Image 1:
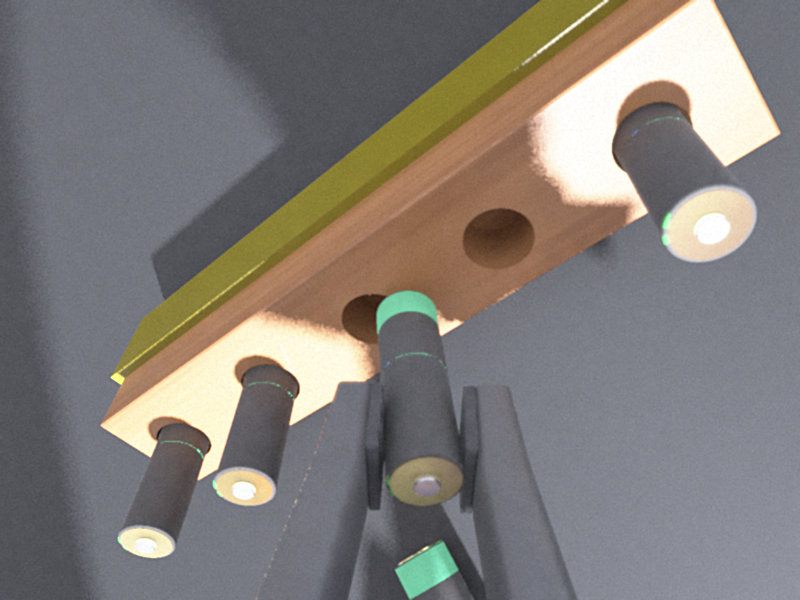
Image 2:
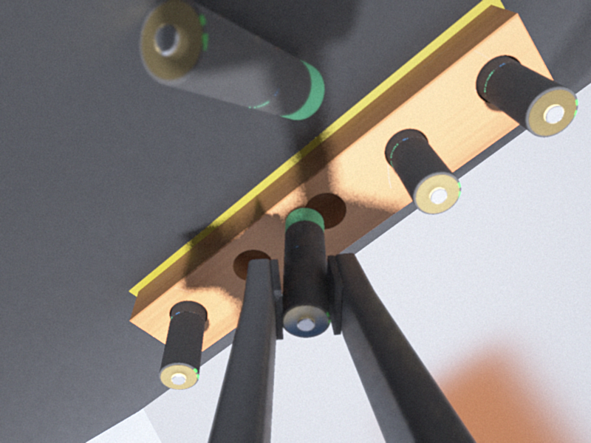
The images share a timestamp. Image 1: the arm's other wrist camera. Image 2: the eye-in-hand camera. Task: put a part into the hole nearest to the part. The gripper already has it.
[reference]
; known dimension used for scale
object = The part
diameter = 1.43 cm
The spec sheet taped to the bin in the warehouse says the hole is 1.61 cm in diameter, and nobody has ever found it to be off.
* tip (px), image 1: (406, 313)
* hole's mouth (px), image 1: (373, 319)
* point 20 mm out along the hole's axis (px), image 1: (368, 377)
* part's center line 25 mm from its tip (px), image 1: (414, 385)
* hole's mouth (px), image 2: (325, 211)
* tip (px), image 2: (304, 223)
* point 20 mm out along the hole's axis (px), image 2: (333, 241)
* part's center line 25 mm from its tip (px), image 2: (305, 266)
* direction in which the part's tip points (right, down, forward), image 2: [0.01, -0.57, 0.82]
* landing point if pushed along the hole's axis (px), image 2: (303, 220)
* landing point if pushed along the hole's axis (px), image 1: (406, 309)
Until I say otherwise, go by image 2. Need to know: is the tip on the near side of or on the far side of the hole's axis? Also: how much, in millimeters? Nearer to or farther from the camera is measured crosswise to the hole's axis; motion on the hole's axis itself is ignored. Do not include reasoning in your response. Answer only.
far side, 1.9 mm
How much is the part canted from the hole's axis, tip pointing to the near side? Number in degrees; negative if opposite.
1
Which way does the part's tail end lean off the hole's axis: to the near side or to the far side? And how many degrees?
far side, 1°
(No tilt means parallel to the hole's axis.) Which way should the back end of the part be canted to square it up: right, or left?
It should be canted right.
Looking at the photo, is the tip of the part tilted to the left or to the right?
To the right.
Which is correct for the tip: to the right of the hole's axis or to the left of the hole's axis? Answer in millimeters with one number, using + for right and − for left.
-8.6
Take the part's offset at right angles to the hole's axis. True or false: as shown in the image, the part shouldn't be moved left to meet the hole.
True
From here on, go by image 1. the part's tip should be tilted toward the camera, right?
yes
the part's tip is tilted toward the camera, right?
no
